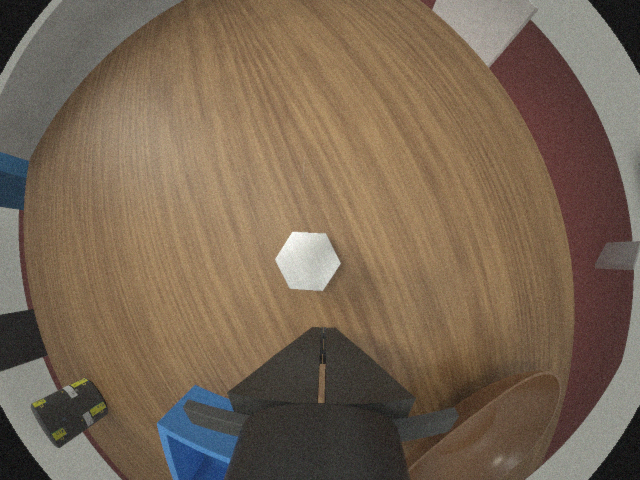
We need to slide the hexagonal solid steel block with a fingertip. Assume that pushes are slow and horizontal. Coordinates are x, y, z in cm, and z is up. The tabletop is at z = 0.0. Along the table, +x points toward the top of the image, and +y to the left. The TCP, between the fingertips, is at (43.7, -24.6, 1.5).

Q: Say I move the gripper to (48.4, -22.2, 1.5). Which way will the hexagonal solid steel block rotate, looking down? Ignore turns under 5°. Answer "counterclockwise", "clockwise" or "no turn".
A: clockwise

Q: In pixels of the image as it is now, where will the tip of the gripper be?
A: (285, 258)

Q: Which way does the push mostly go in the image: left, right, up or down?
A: up

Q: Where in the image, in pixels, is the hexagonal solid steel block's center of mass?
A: (308, 260)

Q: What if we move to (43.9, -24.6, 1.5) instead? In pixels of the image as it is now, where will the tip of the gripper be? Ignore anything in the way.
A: (323, 328)

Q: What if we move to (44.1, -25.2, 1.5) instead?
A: (332, 325)
